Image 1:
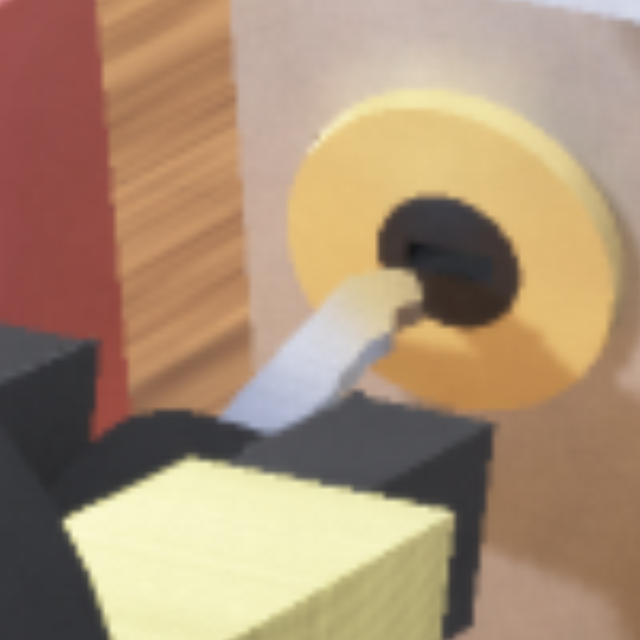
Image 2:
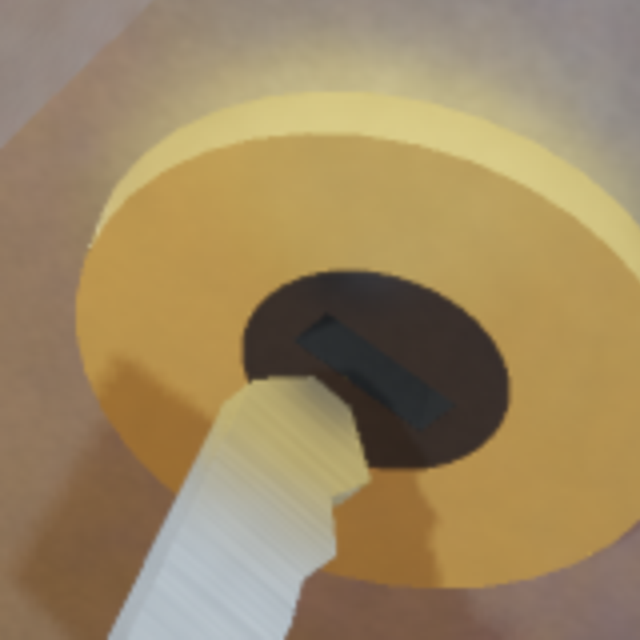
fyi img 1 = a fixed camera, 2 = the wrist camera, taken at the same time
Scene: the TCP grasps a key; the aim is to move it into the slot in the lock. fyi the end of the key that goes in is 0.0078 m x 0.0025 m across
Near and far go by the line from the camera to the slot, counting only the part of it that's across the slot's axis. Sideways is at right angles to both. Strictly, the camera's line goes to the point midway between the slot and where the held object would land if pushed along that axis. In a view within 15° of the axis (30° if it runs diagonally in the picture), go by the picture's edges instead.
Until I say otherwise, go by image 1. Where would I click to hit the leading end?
(403, 282)

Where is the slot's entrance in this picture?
(449, 262)

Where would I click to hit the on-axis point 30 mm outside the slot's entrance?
(326, 449)

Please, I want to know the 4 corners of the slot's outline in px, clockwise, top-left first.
(405, 239), (491, 256), (492, 284), (406, 267)

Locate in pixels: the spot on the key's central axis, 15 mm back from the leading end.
(322, 370)

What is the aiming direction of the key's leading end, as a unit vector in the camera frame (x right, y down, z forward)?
[0.46, -0.65, 0.61]

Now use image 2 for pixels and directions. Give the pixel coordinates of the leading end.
(317, 403)

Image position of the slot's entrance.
(374, 371)

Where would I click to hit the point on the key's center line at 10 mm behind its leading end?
(254, 542)

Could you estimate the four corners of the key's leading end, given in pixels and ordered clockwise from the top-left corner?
(284, 400), (314, 376), (349, 407), (320, 430)

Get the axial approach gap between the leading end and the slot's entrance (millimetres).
4.4 mm

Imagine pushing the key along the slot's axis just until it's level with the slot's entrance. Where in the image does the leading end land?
(333, 341)

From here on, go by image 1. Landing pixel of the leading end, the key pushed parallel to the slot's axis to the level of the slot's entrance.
(421, 255)

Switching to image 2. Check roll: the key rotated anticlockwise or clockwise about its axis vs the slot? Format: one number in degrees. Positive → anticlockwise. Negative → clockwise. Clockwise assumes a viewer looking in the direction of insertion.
0

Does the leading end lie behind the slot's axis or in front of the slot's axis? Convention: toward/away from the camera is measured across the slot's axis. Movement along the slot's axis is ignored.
in front

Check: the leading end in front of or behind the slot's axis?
in front

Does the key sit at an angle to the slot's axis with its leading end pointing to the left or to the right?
right

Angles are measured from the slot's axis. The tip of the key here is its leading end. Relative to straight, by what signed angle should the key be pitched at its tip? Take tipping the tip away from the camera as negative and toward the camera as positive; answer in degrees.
+3°

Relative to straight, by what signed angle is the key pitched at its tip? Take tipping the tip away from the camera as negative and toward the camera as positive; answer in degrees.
-3°
